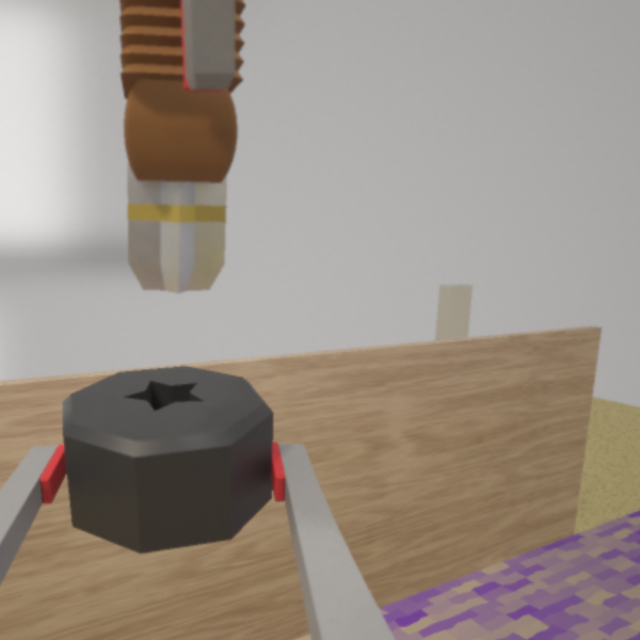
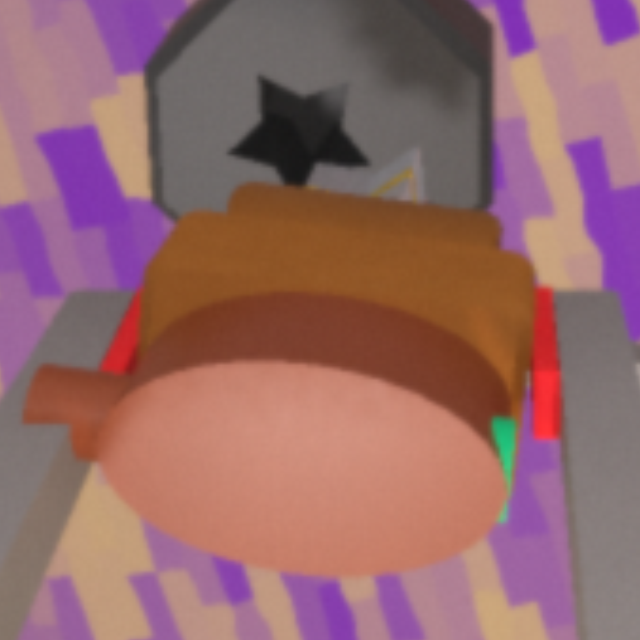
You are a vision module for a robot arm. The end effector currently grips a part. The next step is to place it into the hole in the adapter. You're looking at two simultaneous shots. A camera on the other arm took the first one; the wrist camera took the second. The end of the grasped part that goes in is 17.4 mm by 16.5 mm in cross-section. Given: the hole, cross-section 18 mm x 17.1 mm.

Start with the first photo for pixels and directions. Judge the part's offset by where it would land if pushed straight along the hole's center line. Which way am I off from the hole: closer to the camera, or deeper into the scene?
Closer to the camera.
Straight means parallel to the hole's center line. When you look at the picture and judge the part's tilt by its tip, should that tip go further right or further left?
The tip should go further right.
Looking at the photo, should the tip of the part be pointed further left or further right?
It should be pointed further right.
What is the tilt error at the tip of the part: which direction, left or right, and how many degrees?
Left, 3°
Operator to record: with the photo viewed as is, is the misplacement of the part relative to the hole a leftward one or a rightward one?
Rightward
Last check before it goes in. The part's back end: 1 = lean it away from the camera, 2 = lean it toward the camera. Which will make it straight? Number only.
2
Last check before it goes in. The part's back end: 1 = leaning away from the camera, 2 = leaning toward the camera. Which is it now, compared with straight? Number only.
1
